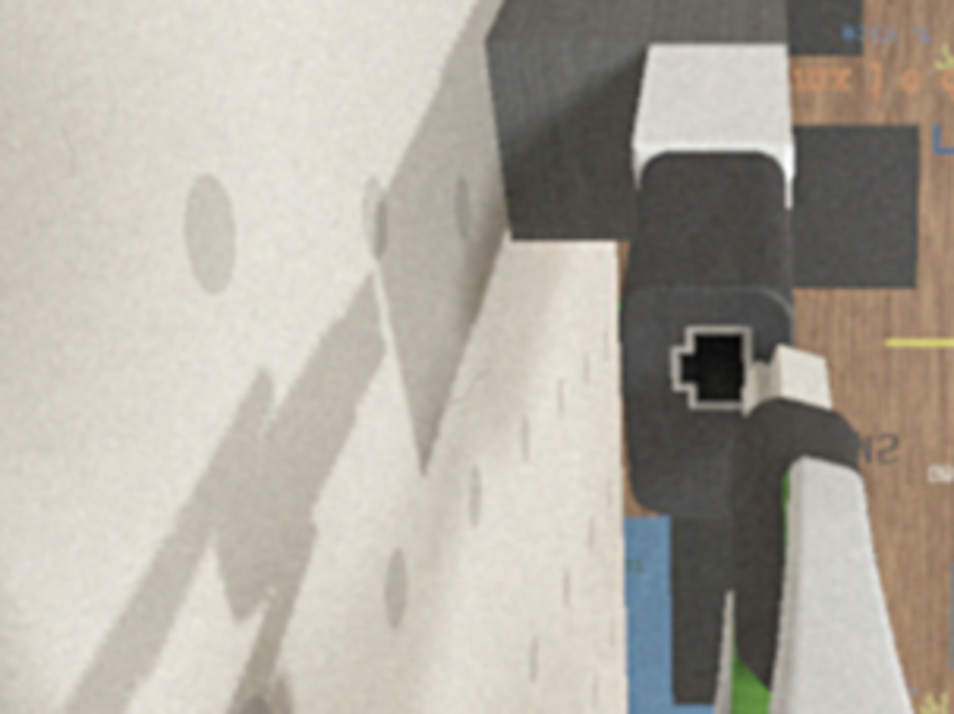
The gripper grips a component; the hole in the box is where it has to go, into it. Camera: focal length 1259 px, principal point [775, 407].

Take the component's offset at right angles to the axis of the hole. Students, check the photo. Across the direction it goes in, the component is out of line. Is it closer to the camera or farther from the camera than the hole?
Closer
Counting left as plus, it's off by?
-9.4 mm
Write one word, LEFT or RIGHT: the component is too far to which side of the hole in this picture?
RIGHT
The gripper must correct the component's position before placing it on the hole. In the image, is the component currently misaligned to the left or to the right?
To the right
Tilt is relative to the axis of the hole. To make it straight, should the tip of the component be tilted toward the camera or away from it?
The tip should be tilted 5° toward the camera.
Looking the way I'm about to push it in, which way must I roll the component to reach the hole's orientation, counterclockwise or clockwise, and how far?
Counterclockwise, 19°.
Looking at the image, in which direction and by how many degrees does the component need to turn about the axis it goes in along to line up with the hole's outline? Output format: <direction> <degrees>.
counterclockwise 19
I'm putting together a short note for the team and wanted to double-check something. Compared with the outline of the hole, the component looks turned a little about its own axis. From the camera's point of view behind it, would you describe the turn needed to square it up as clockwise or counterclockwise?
Counterclockwise
